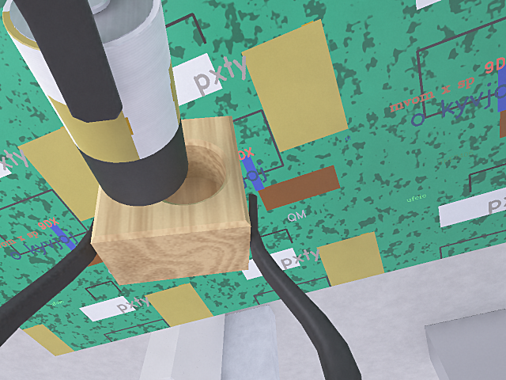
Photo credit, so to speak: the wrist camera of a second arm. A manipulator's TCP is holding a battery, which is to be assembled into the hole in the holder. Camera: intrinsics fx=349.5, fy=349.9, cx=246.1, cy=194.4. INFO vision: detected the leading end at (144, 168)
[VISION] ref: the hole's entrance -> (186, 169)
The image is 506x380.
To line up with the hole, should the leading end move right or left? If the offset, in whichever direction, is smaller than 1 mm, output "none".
right

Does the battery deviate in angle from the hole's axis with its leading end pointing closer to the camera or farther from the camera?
farther

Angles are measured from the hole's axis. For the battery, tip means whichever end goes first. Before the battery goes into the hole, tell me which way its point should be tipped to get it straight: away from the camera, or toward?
Toward

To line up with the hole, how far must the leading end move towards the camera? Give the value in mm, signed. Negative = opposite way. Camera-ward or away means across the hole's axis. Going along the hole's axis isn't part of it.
-7

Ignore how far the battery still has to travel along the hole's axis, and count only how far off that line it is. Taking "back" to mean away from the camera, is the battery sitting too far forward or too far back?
too far forward
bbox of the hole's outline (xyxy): [147, 141, 225, 201]
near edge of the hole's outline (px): (195, 199)
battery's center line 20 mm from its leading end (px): (127, 121)
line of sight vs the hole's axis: 42°
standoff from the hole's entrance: 13 mm
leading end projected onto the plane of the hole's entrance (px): (152, 194)
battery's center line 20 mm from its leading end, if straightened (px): (126, 114)
